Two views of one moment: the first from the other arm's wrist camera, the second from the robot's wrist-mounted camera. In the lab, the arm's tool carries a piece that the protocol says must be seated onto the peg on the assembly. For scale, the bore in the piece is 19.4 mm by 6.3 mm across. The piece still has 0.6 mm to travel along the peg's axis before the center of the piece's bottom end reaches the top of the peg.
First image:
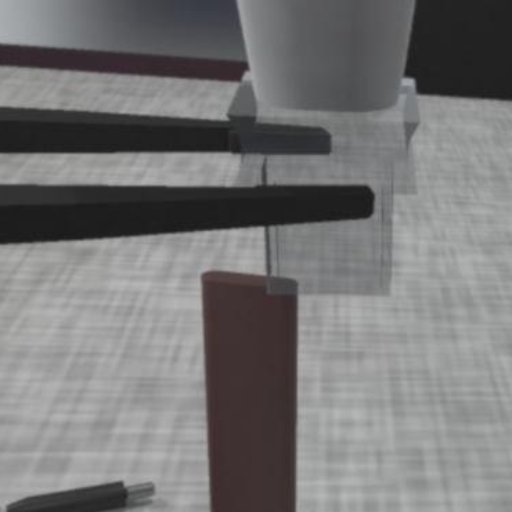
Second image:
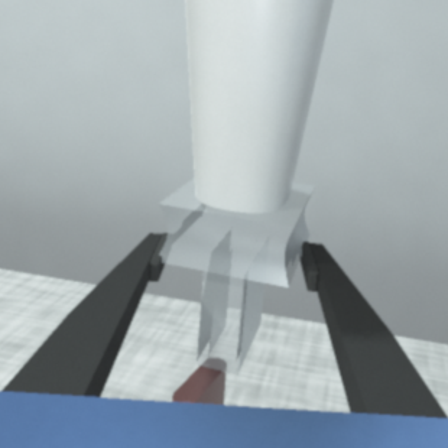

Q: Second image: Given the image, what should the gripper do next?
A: Swing the piece's top 2 deg farther from the camera, pivoting on its bottom. Roll it 9 deg clockwise, as seen from its top. Shift the piece 6.0 mm left and 14.0 mm closer to the camera. Then push it straight on.

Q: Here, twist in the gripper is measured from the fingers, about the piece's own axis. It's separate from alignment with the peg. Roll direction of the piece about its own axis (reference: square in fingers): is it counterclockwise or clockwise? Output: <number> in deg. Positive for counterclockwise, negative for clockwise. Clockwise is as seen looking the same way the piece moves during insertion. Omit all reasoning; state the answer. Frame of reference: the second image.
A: -14

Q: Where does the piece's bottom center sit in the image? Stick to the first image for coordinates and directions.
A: (330, 284)

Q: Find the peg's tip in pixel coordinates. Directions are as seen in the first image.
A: (249, 279)

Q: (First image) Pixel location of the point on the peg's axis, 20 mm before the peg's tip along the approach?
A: (248, 178)

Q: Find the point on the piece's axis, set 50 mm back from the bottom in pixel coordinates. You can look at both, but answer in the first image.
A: (326, 12)

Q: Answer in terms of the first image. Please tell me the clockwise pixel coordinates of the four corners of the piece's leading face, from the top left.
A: (271, 273), (390, 275), (391, 297), (266, 295)

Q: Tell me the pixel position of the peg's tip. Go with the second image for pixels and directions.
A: (201, 379)

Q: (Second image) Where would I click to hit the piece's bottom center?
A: (230, 343)

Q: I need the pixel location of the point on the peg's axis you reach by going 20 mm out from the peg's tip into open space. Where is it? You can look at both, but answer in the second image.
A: (206, 288)

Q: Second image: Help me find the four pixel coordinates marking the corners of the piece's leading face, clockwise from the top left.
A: (224, 315), (261, 323), (237, 375), (195, 365)

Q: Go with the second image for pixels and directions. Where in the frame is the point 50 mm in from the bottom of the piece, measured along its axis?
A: (249, 133)

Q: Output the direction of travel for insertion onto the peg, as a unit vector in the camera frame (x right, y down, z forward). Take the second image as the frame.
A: [-0.07, 0.99, 0.13]

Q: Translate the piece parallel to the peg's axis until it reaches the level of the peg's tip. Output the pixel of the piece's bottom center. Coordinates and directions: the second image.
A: (230, 345)

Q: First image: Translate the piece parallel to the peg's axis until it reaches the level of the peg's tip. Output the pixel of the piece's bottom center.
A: (330, 287)

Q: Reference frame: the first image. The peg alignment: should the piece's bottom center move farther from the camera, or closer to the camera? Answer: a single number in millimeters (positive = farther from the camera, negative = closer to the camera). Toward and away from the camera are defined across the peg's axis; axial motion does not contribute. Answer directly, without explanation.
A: 3.2

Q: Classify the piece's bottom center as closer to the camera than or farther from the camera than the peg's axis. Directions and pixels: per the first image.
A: Closer
